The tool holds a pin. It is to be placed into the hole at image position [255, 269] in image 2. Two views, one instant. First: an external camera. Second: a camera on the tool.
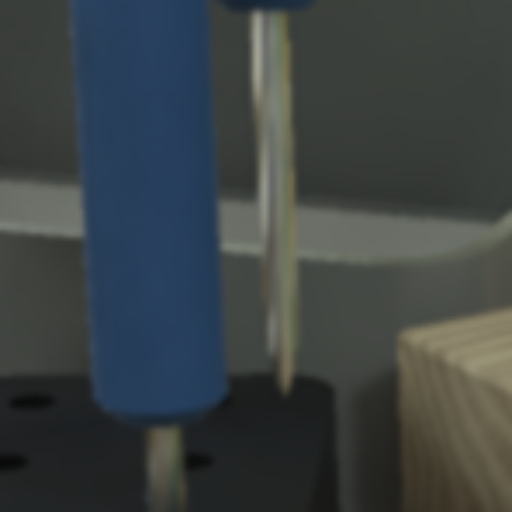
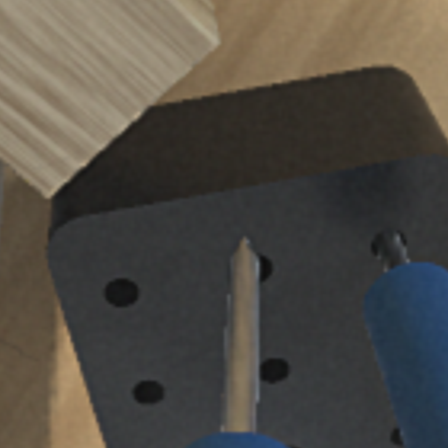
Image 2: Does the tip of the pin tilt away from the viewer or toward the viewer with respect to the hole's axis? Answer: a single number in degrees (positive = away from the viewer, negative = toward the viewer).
-1
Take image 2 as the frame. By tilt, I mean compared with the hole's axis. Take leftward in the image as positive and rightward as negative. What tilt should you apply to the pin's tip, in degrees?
7°
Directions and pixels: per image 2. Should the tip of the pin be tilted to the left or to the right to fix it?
The tip should be tilted to the left.
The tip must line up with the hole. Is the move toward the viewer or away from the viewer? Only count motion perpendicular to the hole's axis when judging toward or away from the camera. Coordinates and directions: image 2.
away
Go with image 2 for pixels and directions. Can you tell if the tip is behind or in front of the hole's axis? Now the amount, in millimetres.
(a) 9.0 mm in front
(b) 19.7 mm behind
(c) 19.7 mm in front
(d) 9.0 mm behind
a
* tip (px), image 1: (284, 393)
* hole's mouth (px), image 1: (189, 461)
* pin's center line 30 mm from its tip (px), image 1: (270, 68)
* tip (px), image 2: (244, 239)
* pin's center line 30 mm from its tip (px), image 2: (239, 419)
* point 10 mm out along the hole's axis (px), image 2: (264, 317)
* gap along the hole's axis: 6.3 mm
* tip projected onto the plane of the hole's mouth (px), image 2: (239, 210)
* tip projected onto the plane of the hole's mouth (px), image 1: (287, 458)
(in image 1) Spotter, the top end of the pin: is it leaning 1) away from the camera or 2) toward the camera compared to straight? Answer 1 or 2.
1
